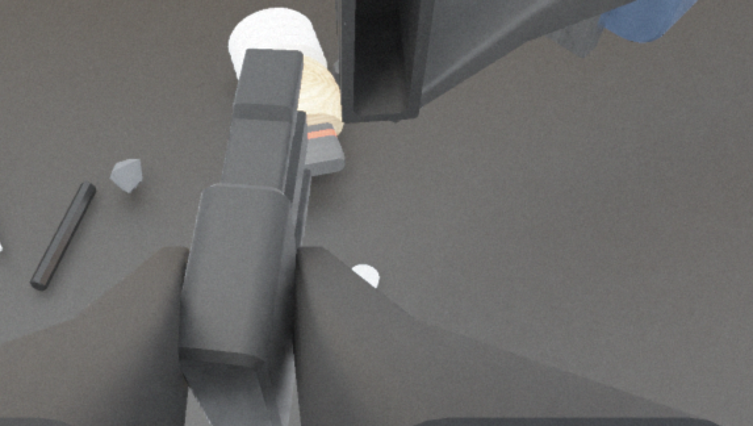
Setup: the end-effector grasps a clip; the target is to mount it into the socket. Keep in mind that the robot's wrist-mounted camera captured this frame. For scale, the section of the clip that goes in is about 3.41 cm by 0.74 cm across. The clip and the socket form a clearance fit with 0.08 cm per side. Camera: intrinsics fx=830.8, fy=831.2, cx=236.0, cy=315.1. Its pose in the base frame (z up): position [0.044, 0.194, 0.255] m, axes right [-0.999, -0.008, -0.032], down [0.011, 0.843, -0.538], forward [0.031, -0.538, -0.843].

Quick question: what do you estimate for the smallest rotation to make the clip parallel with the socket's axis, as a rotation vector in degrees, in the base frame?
[1, 2, 9]
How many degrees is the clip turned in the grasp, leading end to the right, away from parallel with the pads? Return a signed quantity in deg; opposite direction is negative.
9
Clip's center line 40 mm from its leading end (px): (238,388)
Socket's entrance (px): (385,41)
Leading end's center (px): (281,121)
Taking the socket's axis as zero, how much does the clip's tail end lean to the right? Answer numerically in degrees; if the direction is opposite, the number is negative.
-9
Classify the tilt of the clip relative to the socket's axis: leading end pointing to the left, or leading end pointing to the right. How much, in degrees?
Right, 9°
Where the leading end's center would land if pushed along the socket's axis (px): (280,48)
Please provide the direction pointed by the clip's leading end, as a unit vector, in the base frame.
[-0.15, -0.97, 0.18]
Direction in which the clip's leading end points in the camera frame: [0.16, -0.92, 0.36]
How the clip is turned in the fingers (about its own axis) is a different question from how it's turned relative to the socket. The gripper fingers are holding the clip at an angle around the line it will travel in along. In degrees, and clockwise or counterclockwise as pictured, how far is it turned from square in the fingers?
6 degrees, counterclockwise
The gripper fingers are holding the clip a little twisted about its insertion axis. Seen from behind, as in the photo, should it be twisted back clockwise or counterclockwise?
Clockwise
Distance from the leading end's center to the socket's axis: 15 mm
